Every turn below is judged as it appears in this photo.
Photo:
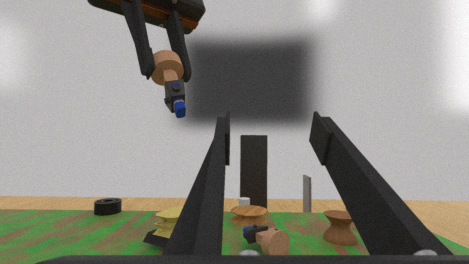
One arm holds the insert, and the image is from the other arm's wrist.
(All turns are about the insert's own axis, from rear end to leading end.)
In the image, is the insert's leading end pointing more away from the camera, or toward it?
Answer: toward
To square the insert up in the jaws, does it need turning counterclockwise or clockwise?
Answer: clockwise
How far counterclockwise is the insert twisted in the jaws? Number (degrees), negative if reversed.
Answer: +24
